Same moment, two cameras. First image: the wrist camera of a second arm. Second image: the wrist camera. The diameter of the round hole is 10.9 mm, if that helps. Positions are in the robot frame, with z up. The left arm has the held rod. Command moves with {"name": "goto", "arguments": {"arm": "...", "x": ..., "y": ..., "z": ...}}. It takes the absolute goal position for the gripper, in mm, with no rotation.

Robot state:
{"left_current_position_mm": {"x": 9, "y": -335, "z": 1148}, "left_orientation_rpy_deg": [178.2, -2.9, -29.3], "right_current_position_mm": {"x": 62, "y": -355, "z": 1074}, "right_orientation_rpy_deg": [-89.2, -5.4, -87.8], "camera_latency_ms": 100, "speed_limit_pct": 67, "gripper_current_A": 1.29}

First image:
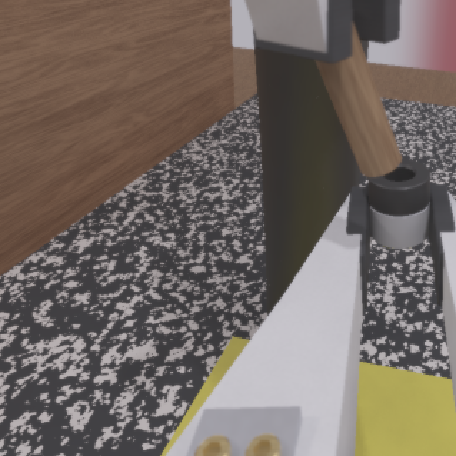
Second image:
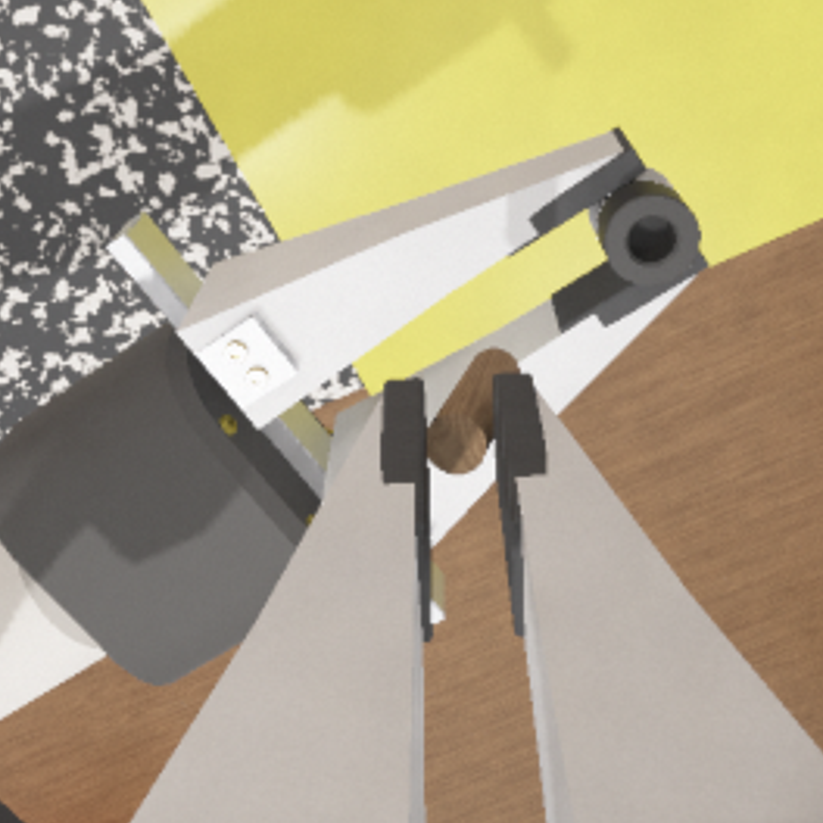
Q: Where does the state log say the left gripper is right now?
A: {"x": 9, "y": -335, "z": 1148}
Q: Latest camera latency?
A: 100 ms
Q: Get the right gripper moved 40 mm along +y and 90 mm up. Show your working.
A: Now at {"x": 62, "y": -355, "z": 1074}
Move by {"x": 0, "y": 40, "z": 90}
x: 62 + 0 = 62
y: -355 + 40 = -315
z: 1074 + 90 = 1164
Answer: {"name": "goto", "arguments": {"arm": "right", "x": 62, "y": -315, "z": 1164}}
